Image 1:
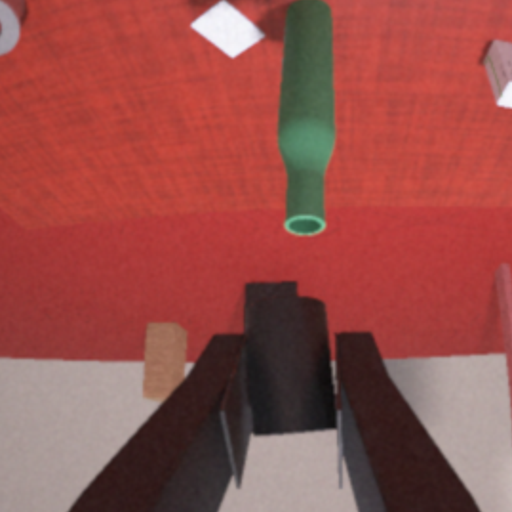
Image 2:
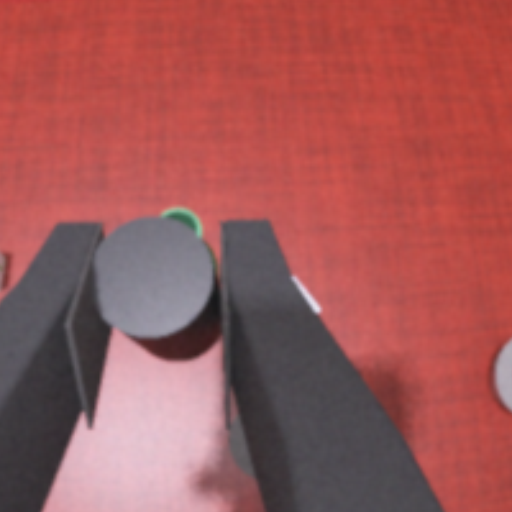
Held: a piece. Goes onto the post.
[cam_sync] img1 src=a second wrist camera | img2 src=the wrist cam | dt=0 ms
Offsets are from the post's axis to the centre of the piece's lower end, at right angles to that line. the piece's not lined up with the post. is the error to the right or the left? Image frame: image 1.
to the left
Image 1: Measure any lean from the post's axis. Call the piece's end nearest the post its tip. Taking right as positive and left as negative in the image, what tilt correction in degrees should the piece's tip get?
4.7°
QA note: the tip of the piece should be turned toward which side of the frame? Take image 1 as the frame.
Right
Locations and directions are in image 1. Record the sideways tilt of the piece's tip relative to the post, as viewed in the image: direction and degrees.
Left, 4.7°
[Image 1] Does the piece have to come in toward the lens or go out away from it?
out
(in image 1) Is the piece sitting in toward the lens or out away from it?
in
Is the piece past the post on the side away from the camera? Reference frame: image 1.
No
